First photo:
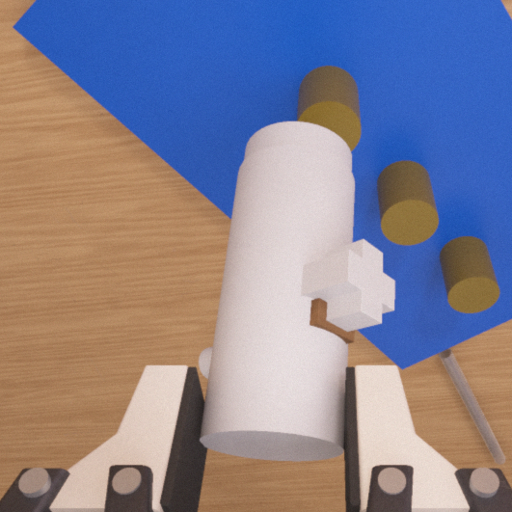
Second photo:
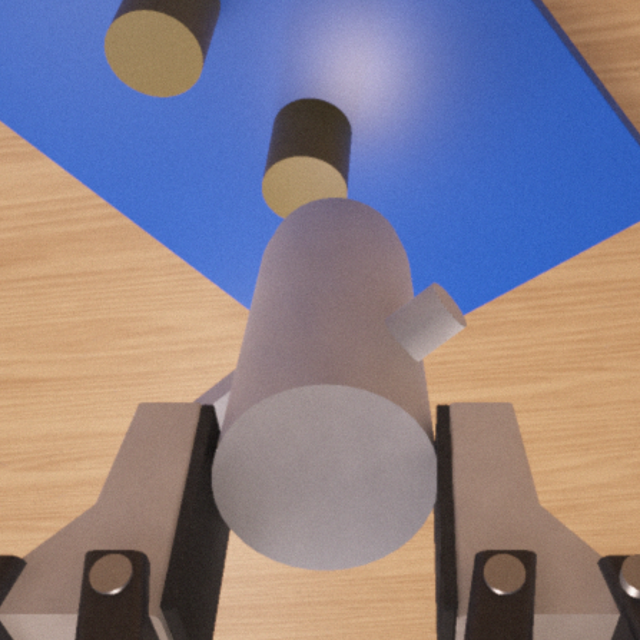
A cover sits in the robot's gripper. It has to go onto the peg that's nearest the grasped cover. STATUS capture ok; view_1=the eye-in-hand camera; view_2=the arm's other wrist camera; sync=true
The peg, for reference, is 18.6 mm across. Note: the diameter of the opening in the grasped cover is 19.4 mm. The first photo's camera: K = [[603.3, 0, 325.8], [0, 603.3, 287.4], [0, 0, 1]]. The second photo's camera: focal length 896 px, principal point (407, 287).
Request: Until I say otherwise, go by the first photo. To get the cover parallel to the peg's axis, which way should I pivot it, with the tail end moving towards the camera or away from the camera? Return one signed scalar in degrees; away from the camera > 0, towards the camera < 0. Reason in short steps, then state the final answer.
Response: If it were straight, the cover would be seen about 32° from end-on
It's seen about 52° from end-on
Its tail end leans 52 - 32 = 20° away from the camera, so its leading end points towards the camera
Answer: -20
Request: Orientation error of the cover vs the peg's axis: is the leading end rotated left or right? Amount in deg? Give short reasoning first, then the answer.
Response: Leading end at (298, 157)
50 mm back along its center line: (282, 337)
If it were straight, that would be at (290, 293)
The difference has a component of 10.0 px left
At about 4.76 px/mm, that's 10.0 / 4.76 = 2.1 mm
Its tail end leans asin(2.1 / 50) = 2° that way, so its leading end points right
Answer: right, 2°
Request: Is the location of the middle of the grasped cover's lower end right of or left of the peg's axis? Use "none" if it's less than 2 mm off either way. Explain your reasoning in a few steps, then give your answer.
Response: Leading end at (298, 157), peg at (328, 131)
Gap along the axis ≈ 18.7 mm
Pushed straight on, it lands at (301, 121)
Its miss has a component of 27.8 px left
Scale that way ≈ 3.54 px/mm
Offset = 27.8 / 3.54 = 7.9 mm
Answer: left
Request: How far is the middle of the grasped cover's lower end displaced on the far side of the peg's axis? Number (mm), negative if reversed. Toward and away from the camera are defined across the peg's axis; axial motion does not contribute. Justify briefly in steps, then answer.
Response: The first photo: leading end at (298, 157), peg at (328, 131)
The second photo: leading end at (336, 260), peg at (304, 191)
Let g be the gap along the axis, d the offset away from the first photo's camera, and s the offset to the right in the first photo
s ≈ -7.9 mm
In the first photo it looks 6.3 mm out along the axis: 0.5 g + 0.87 d + 0.04 s = 6.3
In the second photo it looks 13.1 mm out along the axis: 0.62 g - 0.77 d + 0.11 s = 13.1
Solving: g = 18.7 mm, d = -3.1 mm
Answer: -3.1
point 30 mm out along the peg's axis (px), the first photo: (329, 193)
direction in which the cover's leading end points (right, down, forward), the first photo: [0.05, -0.90, 0.44]
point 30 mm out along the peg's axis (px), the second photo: (291, 287)
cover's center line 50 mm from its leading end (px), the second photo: (330, 386)
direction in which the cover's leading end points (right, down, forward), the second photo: [-0.05, -0.42, 0.91]
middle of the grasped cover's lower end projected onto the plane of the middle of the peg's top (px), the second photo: (341, 203)
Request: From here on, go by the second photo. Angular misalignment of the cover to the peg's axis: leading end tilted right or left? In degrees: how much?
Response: 0°
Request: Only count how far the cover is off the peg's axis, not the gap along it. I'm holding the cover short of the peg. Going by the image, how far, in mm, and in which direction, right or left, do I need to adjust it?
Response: 8.1 mm, left
